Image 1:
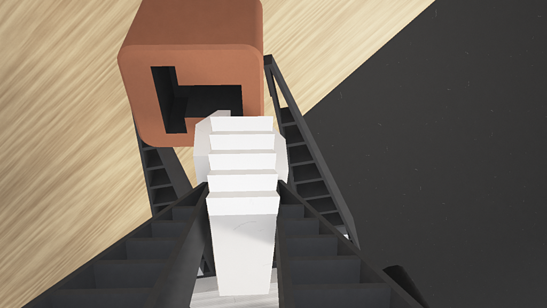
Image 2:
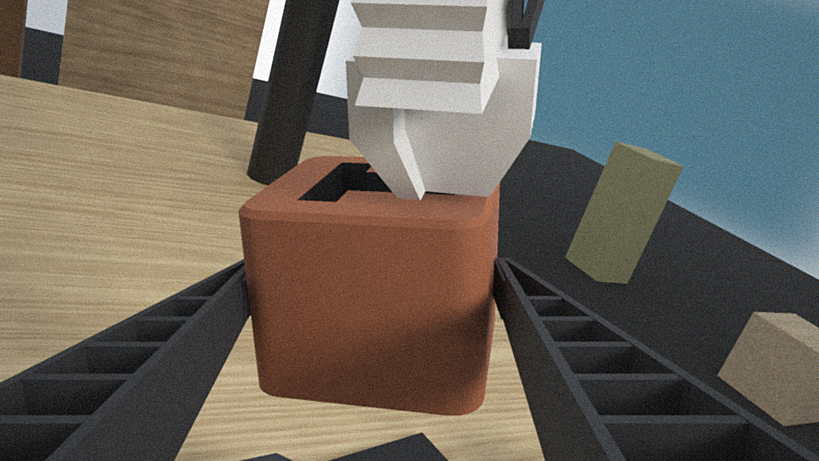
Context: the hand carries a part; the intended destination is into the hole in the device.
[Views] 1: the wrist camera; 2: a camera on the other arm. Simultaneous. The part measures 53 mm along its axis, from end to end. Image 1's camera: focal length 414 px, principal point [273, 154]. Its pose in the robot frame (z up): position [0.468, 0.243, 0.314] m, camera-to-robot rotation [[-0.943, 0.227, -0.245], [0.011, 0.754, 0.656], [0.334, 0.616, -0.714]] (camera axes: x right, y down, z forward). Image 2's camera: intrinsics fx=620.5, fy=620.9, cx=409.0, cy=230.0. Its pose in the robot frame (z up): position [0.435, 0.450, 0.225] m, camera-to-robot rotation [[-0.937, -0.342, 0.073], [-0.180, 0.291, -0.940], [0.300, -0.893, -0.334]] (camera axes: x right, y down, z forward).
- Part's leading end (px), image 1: [241, 125]
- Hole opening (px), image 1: [200, 101]
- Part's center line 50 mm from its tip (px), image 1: [243, 251]
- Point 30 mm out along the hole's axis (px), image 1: [190, 162]
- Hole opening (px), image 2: [388, 182]
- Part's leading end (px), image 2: [449, 185]
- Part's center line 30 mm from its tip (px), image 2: [454, 21]
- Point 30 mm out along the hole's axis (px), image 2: [384, 32]
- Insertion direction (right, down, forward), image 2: [0.02, 0.94, 0.35]
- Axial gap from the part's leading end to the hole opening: 0.0026 m
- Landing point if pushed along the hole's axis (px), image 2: [449, 197]
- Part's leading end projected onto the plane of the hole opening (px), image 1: [241, 121]
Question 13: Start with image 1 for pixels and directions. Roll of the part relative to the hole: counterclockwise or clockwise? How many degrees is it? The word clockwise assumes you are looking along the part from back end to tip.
Clockwise, 2°
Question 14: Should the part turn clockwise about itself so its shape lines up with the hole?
No
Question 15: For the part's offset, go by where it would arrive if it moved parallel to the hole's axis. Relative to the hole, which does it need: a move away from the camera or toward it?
toward
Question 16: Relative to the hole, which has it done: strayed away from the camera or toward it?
away
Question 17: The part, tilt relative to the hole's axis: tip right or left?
Left
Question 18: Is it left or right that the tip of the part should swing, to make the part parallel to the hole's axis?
Right
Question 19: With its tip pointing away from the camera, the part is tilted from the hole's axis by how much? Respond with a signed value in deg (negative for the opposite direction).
-6
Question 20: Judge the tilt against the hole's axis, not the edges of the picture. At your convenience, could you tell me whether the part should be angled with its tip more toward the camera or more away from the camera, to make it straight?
Away
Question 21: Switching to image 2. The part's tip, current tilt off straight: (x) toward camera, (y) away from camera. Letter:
y
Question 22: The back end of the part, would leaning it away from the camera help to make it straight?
Yes
